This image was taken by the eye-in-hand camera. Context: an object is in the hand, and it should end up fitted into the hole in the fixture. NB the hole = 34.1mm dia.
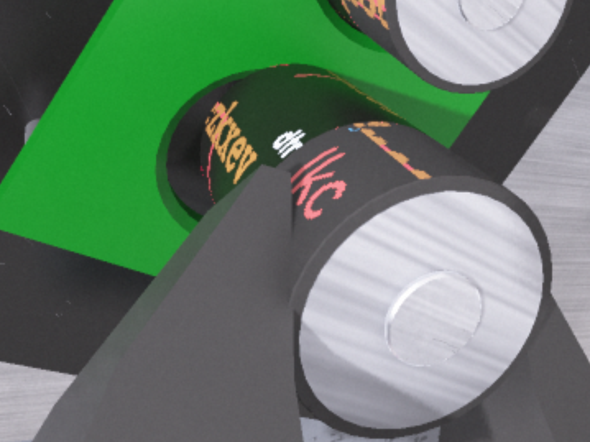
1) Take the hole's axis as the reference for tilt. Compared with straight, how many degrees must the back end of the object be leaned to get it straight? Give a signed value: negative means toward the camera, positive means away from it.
+8°

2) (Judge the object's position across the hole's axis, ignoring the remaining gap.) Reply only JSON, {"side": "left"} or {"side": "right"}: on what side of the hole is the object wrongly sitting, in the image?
{"side": "right"}

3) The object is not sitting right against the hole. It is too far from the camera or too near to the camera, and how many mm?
Too near to the camera, by 1.0 mm.

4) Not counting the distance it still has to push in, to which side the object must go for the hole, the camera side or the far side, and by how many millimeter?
To the far side, 1.0 mm.

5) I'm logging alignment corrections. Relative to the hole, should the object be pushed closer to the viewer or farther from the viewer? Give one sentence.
It should be pushed farther from the viewer.
